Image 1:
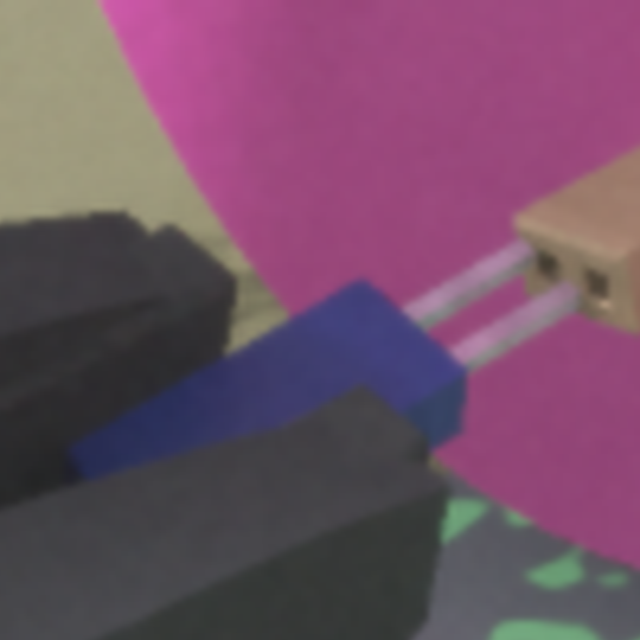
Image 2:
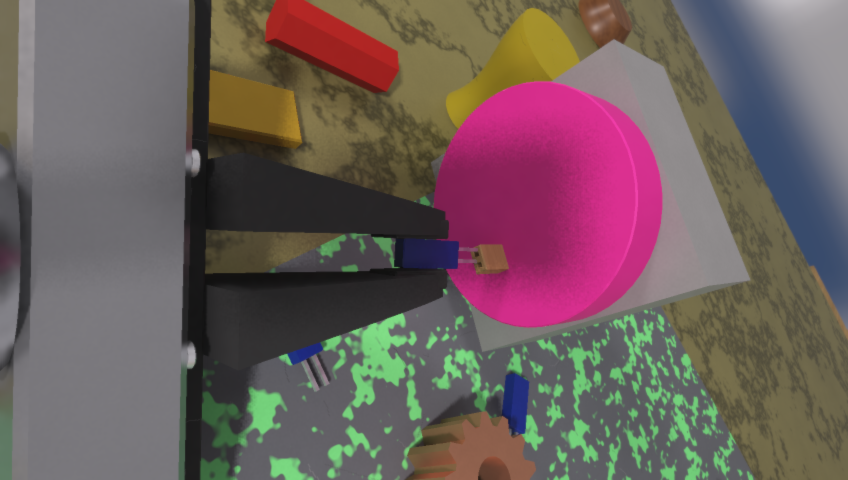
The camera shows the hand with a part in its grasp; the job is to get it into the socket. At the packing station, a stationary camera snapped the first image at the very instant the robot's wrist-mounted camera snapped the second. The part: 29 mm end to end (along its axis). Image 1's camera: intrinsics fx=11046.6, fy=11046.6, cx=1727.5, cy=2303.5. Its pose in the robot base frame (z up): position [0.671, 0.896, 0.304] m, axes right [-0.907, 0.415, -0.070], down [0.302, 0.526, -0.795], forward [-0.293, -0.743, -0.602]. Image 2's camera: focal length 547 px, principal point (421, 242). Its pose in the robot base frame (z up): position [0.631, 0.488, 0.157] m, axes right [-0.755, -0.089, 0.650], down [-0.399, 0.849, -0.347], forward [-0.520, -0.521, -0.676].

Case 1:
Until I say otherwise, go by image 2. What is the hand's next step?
Swing the part's back end 2 degrees toward the bottom of the picture and 6 degrees toward the viewer, pivoting on its tip. Turn it 23 degrees anticlockwise, as seen from its back end. Move the part 1 mm toward the bottom of the picture. Then slide it straight in.
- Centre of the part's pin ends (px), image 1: (550, 273)
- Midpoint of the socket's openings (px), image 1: (570, 278)
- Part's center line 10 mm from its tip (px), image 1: (400, 361)
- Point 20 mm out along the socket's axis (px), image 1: (282, 435)
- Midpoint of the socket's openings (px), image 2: (477, 259)
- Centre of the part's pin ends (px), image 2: (476, 255)
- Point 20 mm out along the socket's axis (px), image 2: (430, 260)
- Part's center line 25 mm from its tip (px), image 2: (410, 253)
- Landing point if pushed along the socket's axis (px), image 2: (476, 255)
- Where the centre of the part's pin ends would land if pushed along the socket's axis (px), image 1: (553, 270)
